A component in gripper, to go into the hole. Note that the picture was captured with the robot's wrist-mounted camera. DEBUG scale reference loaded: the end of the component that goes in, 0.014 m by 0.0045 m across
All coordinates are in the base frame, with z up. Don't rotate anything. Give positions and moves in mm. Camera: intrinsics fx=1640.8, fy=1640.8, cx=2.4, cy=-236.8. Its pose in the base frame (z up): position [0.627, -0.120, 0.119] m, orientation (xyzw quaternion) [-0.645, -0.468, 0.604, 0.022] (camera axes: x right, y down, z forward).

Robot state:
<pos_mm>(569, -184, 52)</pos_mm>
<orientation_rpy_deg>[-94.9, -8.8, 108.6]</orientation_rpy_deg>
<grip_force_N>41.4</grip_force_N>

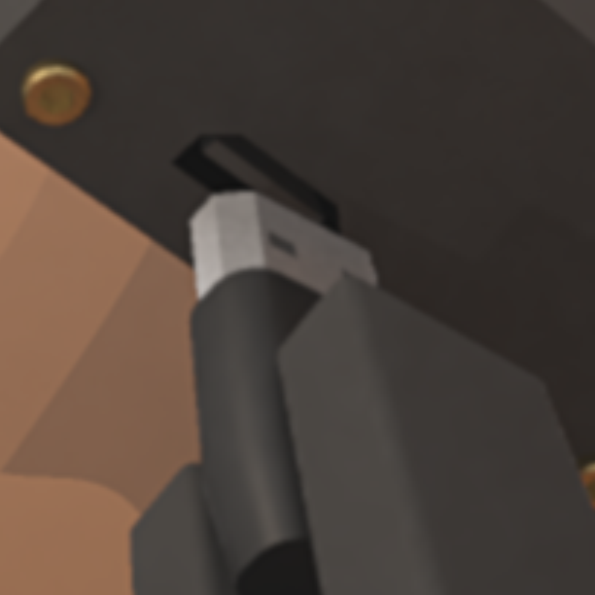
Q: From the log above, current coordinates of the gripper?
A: (569, -184, 52)

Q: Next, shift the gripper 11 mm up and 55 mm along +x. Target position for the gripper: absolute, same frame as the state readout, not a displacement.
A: (624, -184, 63)

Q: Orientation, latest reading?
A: [-94.9, -8.8, 108.6]

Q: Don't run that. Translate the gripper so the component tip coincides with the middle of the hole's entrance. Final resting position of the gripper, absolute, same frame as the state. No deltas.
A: (563, -187, 52)
